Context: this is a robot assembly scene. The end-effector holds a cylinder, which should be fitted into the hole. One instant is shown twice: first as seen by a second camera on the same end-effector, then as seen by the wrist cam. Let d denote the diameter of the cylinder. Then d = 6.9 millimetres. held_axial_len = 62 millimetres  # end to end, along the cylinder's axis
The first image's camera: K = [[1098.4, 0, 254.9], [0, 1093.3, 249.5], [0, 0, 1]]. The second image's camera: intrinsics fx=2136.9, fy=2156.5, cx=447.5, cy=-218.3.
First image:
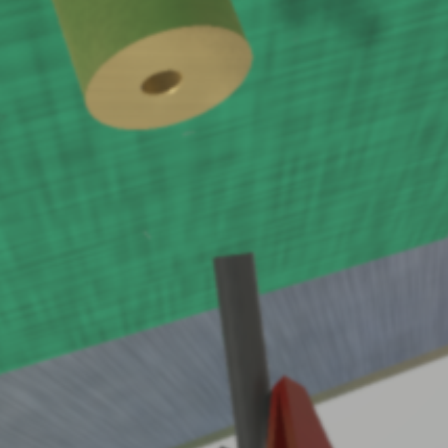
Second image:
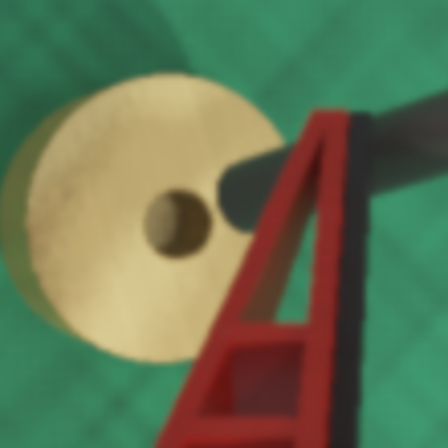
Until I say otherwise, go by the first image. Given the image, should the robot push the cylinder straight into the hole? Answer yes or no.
No. Swing the cylinder's tail end 12° right and 22° towards the camera, pivoting on its tip. Shift the cylinder 1.4 mm left and 2.2 mm towards the camera. Then guide it straight in.
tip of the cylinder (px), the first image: (232, 254)
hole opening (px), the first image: (162, 83)
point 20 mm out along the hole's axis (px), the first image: (197, 181)
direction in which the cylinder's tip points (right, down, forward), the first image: [-0.13, -0.99, -0.01]
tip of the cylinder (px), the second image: (245, 197)
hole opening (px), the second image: (179, 224)
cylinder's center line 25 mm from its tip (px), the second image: (412, 143)
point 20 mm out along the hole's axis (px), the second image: (215, 225)
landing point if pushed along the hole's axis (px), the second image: (180, 199)
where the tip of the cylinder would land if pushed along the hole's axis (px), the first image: (172, 87)
